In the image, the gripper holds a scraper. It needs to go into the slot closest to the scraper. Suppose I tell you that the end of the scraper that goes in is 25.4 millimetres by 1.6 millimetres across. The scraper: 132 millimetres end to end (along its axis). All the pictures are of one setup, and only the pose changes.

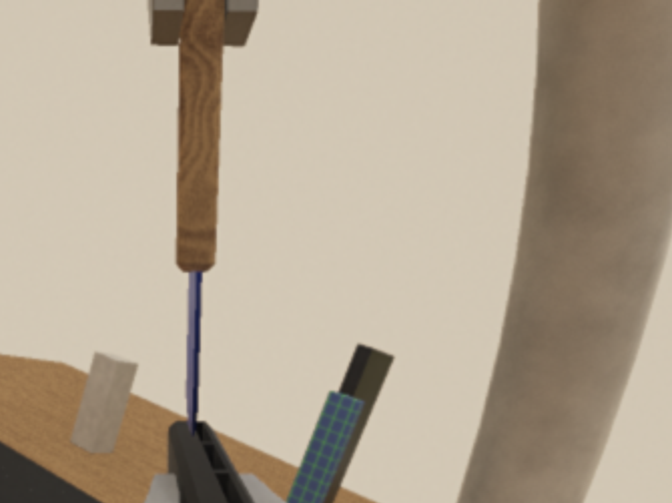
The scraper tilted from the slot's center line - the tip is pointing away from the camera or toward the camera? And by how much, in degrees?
0°
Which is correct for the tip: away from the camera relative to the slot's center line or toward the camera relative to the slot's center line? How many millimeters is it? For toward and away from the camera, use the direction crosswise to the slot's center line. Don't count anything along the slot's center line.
Toward, 3.1 mm
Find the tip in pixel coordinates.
(190, 429)

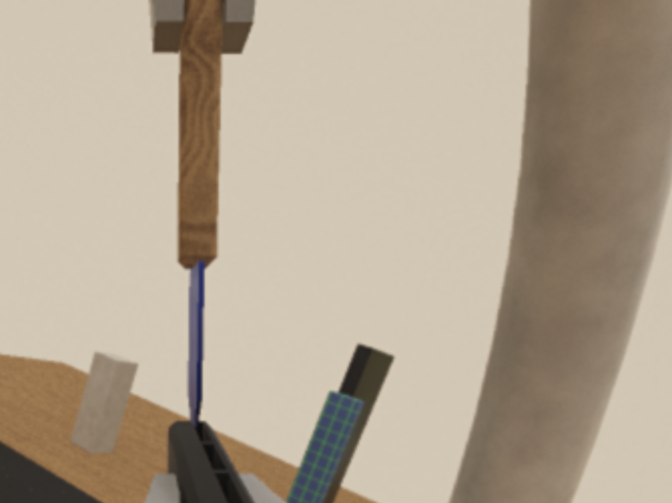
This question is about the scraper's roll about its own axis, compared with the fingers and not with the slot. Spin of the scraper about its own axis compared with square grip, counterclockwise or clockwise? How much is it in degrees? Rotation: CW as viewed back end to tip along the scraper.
0°
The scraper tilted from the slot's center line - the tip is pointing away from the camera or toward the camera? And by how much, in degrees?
Toward, 5°
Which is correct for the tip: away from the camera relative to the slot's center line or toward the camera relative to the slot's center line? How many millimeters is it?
Toward, 2.4 mm
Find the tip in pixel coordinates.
(194, 423)

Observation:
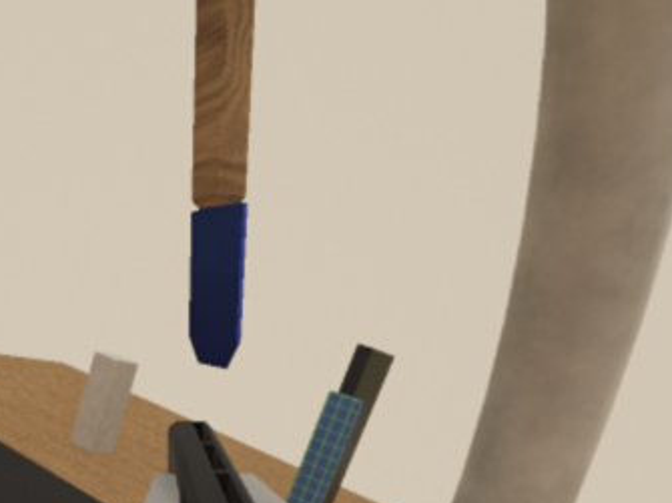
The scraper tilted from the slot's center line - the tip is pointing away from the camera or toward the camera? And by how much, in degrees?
0°
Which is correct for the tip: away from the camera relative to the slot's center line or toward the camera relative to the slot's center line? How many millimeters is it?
Away, 7.3 mm
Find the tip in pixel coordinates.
(212, 366)

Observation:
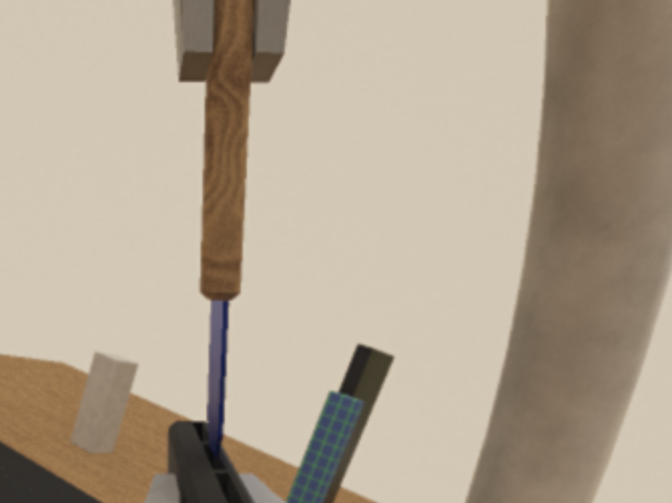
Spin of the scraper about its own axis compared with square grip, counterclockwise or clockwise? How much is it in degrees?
0°
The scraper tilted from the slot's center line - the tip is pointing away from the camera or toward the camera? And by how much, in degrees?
0°
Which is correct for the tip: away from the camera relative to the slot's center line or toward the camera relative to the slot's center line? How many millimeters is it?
0.0 mm
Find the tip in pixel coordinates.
(213, 451)

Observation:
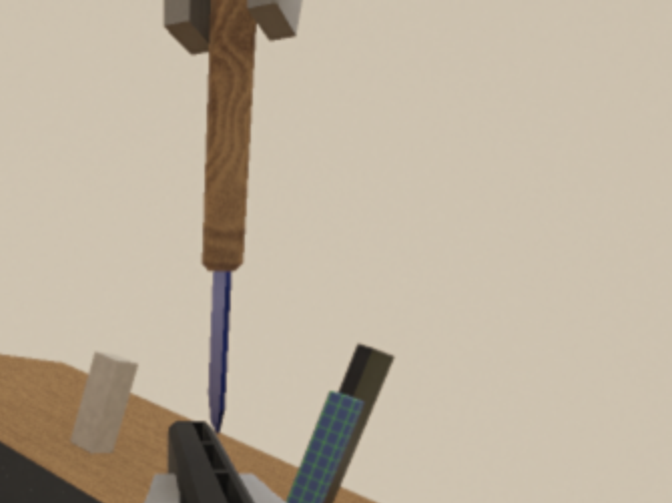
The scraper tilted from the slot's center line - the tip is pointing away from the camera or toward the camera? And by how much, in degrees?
0°
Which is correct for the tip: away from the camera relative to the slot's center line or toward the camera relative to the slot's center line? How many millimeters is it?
Toward, 0.7 mm
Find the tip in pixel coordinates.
(214, 427)
